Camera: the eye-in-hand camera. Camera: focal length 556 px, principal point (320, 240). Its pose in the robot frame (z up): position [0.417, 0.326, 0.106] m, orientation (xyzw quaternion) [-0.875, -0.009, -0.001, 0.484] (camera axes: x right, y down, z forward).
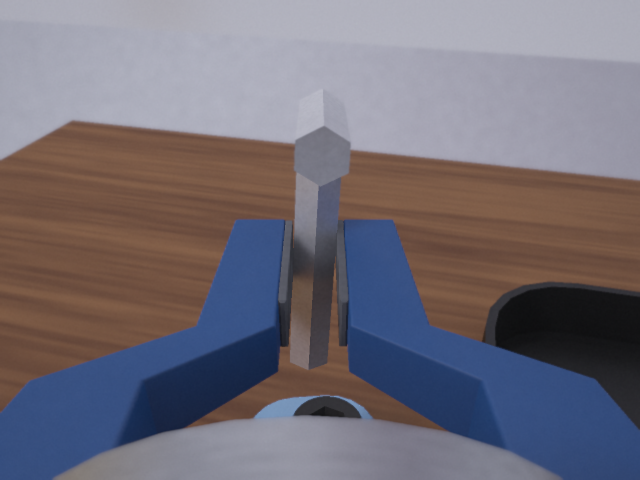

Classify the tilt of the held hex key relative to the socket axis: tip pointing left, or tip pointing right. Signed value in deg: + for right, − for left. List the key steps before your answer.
Tip at (308, 357)
50 mm back along its center line: (321, 122)
If it were straight, that would be at (308, 129)
The difference has a component of 12.7 px right
At about 6.11 px/mm, that's 12.7 / 6.11 = 2.1 mm
Its back end leans asin(2.1 / 50) = 2° that way, so its tip points left
=> -2
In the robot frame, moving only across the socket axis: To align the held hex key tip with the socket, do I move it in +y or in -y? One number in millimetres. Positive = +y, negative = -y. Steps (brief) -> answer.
Move right ≈ 4.2 mm, along [1.00, 0.01, 0.00]
Move away from the camera ≈ 0.5 mm, along [-0.01, 1.00, 0.00]
y: 4.2 × 0.01 + 0.5 × 1.0 = 0.5 mm
=> 0.5
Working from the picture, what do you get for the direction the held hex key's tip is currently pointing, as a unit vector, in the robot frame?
[-0.04, -0.07, -1.00]
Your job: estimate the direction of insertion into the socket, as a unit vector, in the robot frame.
[0.00, 0.00, -1.00]
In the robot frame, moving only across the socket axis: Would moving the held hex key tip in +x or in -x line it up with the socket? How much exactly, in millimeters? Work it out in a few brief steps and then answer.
Move right ≈ 4.2 mm, along [1.00, 0.01, 0.00]
Move away from the camera ≈ 0.5 mm, along [-0.01, 1.00, 0.00]
x: 4.2 × 1.0 + 0.5 × -0.01 = 4.2 mm
=> +x, 4.2 mm
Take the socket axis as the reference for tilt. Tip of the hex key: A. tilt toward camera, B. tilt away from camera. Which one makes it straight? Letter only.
B
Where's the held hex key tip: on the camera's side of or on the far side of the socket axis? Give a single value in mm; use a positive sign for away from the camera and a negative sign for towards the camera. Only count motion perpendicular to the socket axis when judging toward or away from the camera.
-0.5
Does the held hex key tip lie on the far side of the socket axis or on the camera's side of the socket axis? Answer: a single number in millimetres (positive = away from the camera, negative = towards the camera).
-0.5
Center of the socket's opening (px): (327, 422)
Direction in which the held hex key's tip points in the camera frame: [-0.05, 0.88, 0.47]
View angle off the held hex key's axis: 50°
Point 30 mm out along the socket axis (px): (329, 322)
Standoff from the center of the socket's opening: 20.7 mm
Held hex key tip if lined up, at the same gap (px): (328, 356)
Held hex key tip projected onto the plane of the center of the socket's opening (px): (308, 424)
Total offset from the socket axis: 4.3 mm
